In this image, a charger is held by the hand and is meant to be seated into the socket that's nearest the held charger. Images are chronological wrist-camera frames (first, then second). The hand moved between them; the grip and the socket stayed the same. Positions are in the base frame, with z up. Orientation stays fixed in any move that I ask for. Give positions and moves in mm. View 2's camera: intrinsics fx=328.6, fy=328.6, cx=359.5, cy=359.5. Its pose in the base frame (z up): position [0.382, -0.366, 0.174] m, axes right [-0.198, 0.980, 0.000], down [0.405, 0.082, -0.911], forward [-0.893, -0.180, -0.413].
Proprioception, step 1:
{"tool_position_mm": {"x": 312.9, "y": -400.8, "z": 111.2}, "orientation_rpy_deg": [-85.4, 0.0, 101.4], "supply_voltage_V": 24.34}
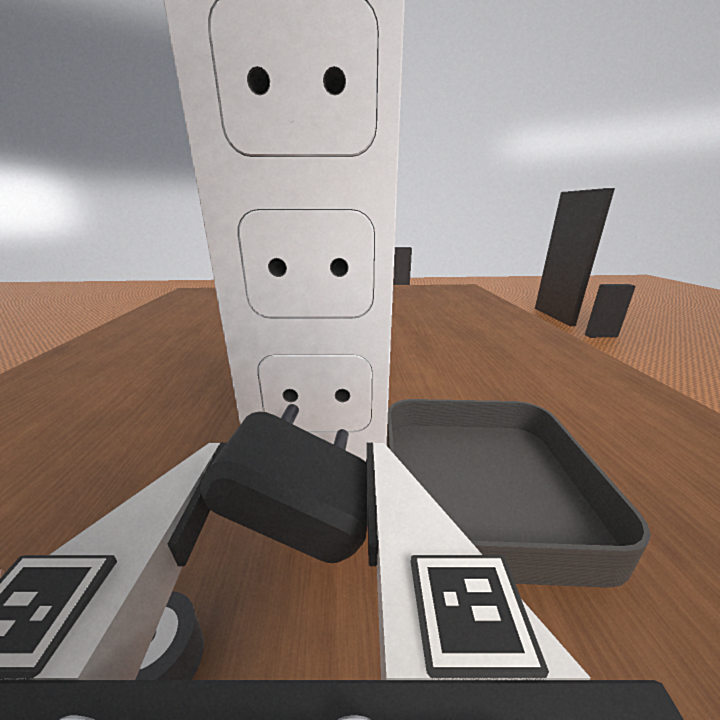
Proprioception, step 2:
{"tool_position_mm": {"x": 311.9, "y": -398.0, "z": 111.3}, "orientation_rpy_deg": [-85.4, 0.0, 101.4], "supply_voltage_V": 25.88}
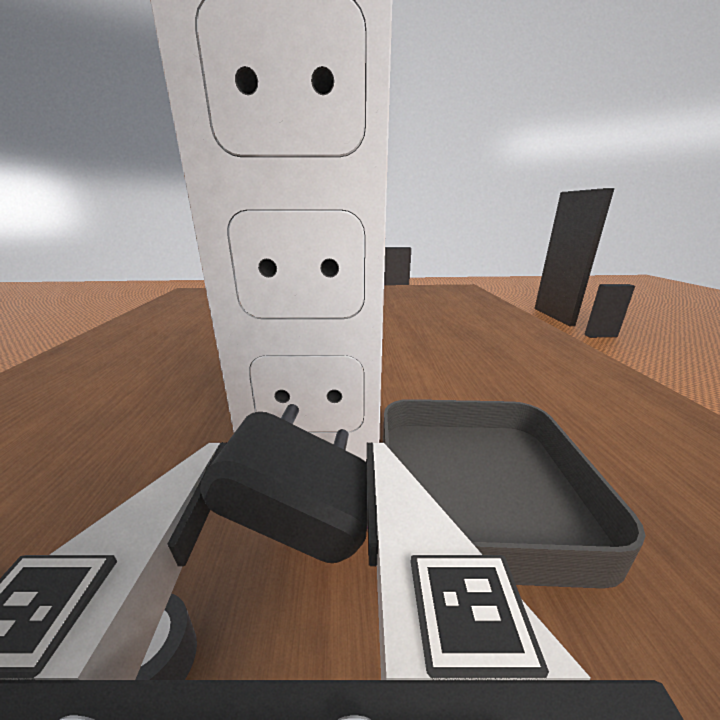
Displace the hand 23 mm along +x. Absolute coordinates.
{"x": 334.9, "y": -398.0, "z": 111.3}
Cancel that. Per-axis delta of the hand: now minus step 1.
{"x": -1.0, "y": 2.8, "z": 0.1}
